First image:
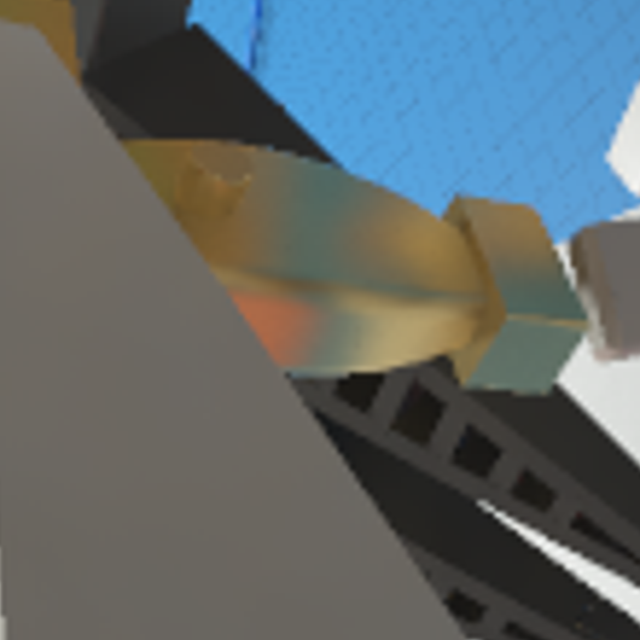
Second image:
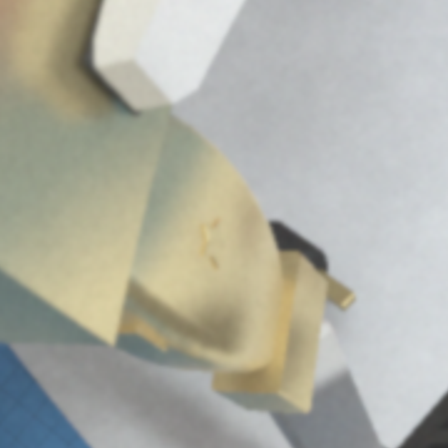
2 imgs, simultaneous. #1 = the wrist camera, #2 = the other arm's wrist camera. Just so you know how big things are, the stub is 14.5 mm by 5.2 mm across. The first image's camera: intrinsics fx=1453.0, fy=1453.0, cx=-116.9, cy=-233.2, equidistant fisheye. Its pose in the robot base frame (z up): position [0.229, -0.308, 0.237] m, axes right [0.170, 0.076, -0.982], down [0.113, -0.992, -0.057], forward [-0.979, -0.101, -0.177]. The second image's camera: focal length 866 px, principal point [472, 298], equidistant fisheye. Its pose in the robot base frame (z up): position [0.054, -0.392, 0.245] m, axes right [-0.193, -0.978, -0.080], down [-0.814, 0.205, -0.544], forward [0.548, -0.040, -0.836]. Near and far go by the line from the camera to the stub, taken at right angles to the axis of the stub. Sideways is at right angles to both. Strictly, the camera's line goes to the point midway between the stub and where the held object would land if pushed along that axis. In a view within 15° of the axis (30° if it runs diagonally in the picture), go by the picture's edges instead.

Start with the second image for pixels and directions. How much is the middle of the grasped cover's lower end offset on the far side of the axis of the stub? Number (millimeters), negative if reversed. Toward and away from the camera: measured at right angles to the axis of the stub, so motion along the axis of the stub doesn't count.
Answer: -2

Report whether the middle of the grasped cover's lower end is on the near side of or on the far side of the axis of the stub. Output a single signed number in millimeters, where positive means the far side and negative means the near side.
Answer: -2

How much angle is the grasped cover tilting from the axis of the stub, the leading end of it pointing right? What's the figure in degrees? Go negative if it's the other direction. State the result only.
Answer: 12

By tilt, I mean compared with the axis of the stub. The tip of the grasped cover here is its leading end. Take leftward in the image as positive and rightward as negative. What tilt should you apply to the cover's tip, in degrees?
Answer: 12°

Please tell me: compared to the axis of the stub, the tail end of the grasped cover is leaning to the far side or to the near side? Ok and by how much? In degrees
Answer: 5° to the near side

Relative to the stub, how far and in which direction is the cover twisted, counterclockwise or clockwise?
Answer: It's twisted 30° counterclockwise.

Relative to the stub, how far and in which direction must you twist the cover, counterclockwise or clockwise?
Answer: Twist it 30° clockwise.
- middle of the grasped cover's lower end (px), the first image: [542, 298]
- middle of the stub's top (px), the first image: [585, 295]
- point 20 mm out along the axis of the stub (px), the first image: [424, 316]
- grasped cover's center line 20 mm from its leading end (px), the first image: [373, 274]
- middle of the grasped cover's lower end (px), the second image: [286, 345]
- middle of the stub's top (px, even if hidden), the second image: [287, 347]
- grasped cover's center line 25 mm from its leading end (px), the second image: [200, 274]
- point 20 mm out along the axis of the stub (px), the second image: [246, 268]
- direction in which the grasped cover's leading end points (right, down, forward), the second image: [0.21, 0.37, 0.90]
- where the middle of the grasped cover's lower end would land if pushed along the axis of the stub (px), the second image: [294, 359]
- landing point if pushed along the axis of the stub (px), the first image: [572, 294]

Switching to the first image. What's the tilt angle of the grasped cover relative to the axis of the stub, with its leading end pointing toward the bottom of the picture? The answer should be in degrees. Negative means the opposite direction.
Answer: 13
